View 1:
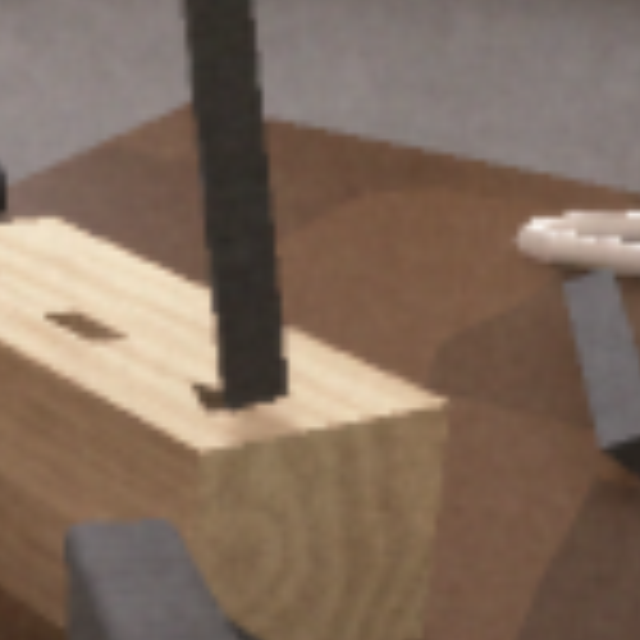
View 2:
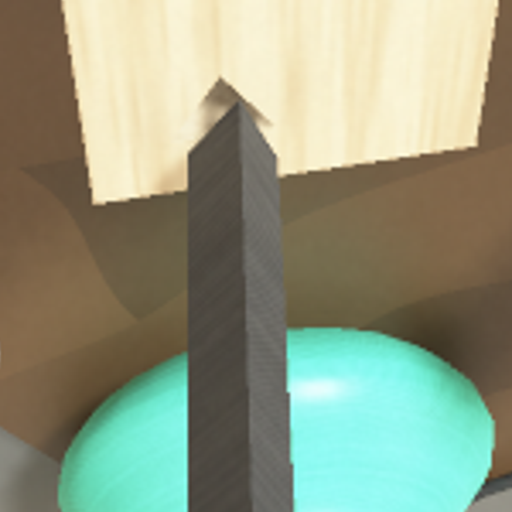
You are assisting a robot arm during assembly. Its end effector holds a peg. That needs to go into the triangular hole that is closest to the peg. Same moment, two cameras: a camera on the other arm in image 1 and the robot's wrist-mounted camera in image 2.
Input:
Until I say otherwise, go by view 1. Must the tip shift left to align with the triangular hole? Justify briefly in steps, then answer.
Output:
Tip at (245, 398), triangular hole at (222, 398)
Gap along the axis ≈ 0.7 mm
Pushed straight in, it lands at (244, 405)
Its miss has a component of 22.4 px right
Scale that way ≈ 10.63 px/mm
Offset = 22.4 / 10.63 = 2.1 mm
=> Yes
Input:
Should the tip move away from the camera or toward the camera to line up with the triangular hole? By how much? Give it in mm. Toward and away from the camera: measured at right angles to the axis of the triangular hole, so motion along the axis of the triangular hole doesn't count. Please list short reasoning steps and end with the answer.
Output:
View 1: tip at (245, 398), triangular hole at (222, 398)
View 2: tip at (234, 136), triangular hole at (222, 115)
Let g be the gap along the axis, d the offset away from view 1's camera, and s the offset to the right in view 1
s ≈ 2.1 mm
In view 1 it looks 0.3 mm out along the axis: 0.94 g + 0.34 d = 0.3
In view 2 it looks 0.7 mm across the axis (right is positive): 0.76 d + 0.64 s = 0.7
Solving: g = 0.6 mm, d = -0.8 mm
=> Away, 0.8 mm
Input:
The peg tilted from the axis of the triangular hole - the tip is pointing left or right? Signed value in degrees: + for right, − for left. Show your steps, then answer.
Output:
Tip at (245, 398)
30 mm back along its center line: (215, 93)
If it were straight, that would be at (277, 93)
The difference has a component of 61.7 px left
At about 10.83 px/mm, that's 61.7 / 10.83 = 5.7 mm
Its tail end leans asin(5.7 / 30) = 11° that way, so its tip points right
=> 11
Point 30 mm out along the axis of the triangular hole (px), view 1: (254, 95)
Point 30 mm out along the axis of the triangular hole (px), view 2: (292, 452)
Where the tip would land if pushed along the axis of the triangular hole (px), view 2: (233, 130)
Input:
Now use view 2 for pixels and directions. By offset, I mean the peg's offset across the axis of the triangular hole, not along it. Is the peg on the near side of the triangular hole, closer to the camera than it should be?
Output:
No
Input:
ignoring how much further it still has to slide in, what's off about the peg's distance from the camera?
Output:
it's too far
